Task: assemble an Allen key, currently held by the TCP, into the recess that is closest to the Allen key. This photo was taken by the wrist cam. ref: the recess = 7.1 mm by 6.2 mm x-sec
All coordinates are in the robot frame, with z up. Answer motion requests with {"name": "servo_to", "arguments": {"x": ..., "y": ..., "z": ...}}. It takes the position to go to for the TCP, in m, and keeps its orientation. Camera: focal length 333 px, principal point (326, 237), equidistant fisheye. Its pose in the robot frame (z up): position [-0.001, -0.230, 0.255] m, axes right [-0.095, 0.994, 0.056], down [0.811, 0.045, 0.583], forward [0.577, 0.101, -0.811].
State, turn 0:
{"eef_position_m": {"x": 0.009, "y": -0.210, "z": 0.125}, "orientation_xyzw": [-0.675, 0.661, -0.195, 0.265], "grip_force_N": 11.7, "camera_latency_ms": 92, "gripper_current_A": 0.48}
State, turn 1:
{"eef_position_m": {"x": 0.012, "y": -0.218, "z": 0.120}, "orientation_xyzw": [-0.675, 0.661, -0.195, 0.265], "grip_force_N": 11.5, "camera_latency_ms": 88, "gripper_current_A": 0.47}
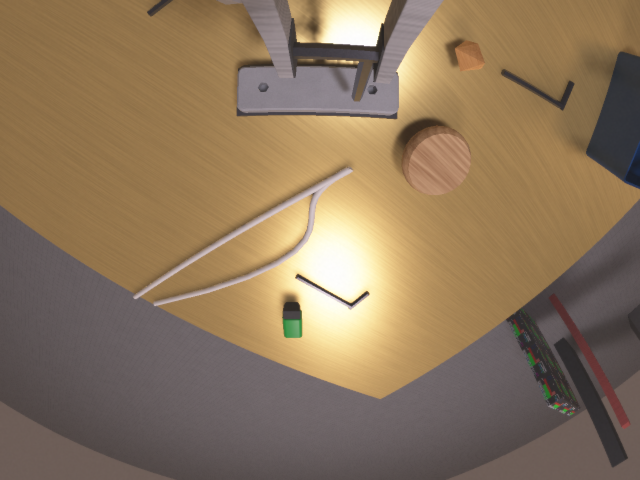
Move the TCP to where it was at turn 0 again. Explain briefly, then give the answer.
Now at {"x": 0.012, "y": -0.218, "z": 0.120}
Move by {"x": -0.003, "y": 0.008, "z": 0.005}
x: 0.012 - 0.003 = 0.009
y: -0.218 + 0.008 = -0.210
z: 0.120 + 0.005 = 0.125
Final answer: {"name": "servo_to", "arguments": {"x": 0.009, "y": -0.210, "z": 0.125}}
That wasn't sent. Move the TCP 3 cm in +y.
{"name": "servo_to", "arguments": {"x": 0.012, "y": -0.188, "z": 0.120}}
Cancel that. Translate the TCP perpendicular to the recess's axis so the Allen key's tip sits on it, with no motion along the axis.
{"name": "servo_to", "arguments": {"x": 0.002, "y": -0.205, "z": 0.116}}
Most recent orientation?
[-0.675, 0.661, -0.195, 0.265]
